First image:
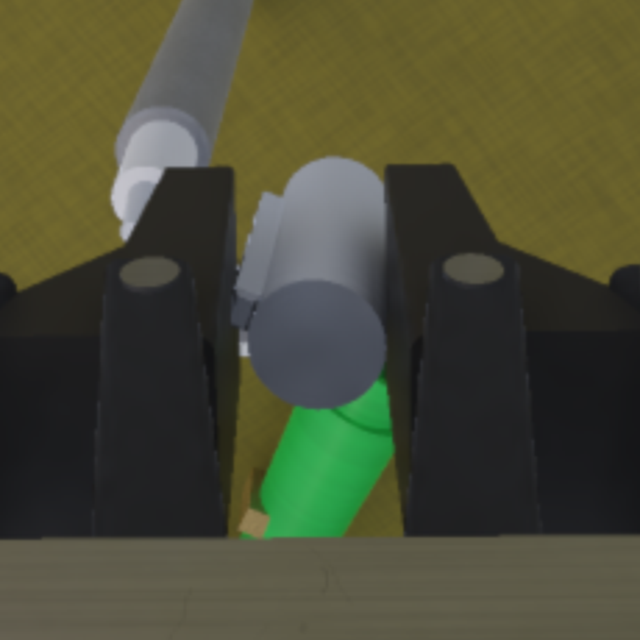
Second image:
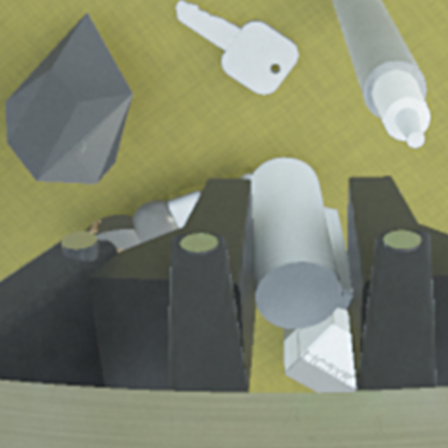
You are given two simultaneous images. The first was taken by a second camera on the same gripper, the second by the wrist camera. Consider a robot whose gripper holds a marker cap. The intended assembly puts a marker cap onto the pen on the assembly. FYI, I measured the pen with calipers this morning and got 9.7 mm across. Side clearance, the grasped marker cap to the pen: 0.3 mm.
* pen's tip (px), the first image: [133, 233]
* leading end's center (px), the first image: [335, 208]
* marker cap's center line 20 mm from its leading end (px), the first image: [324, 287]
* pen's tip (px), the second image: [415, 139]
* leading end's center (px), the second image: [283, 188]
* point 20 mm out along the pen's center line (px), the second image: [437, 190]
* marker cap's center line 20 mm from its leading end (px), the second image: [292, 252]
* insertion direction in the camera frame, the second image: [-0.02, -0.27, 0.96]
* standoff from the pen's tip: 5.7 mm
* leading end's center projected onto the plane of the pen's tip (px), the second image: [282, 173]
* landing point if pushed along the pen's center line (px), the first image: [336, 187]

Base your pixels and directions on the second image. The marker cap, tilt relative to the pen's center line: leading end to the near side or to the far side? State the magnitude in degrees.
3.1° to the near side

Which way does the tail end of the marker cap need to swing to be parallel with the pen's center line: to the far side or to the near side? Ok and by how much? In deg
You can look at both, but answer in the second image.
3.1° to the near side

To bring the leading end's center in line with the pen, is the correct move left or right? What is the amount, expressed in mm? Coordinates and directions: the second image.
24.9 mm right

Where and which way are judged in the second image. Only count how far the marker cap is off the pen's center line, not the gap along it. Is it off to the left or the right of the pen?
left

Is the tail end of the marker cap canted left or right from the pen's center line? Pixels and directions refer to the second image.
right

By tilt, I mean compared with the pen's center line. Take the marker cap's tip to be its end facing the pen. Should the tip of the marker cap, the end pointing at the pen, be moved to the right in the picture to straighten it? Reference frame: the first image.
No

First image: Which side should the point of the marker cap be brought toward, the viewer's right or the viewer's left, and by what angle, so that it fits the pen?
The viewer's left, 3.2°
